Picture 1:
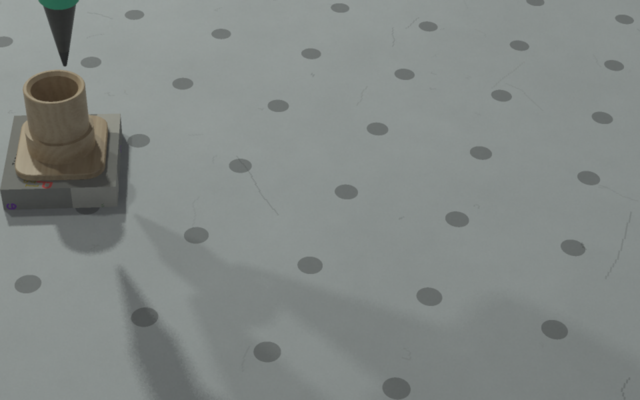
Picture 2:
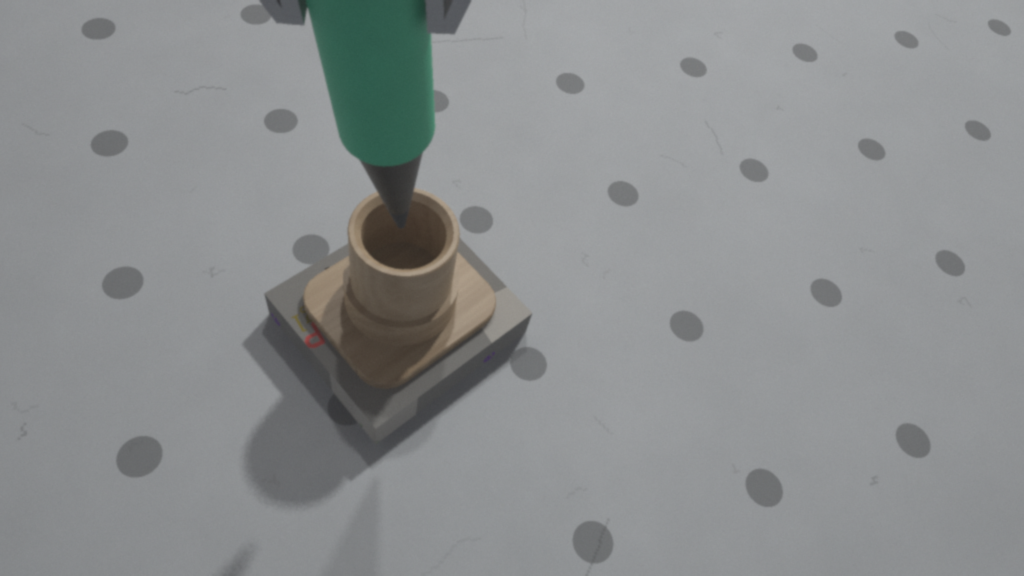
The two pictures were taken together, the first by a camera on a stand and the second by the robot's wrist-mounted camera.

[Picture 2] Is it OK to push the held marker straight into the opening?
No. Swing the held marker's upper end 5.0 degrees right and 7.6 degrees farther from the camera, pivoting on its leading end. Shift the held marker 10 mm farther from the camera. Then guide it straight in.
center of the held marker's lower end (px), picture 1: (64, 65)
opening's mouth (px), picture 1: (54, 86)
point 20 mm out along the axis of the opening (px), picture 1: (49, 50)
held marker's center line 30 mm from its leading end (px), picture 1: (60, 14)
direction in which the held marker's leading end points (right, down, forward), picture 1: [-0.11, 0.66, 0.75]
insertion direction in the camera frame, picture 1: [-0.05, 0.76, 0.64]
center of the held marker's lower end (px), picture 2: (401, 225)
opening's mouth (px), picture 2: (404, 229)
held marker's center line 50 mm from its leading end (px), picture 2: (381, 90)
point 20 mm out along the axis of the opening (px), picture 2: (406, 181)
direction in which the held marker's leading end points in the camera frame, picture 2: [-0.07, 0.40, 0.92]
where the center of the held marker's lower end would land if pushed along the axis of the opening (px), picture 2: (399, 262)
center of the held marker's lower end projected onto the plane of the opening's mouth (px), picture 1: (68, 94)
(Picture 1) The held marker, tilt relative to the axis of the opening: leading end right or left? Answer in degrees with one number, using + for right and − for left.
-1.3
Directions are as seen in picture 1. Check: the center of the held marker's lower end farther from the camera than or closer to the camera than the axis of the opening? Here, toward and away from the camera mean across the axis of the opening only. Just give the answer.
closer
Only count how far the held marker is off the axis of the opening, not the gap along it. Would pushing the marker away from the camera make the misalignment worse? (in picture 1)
No
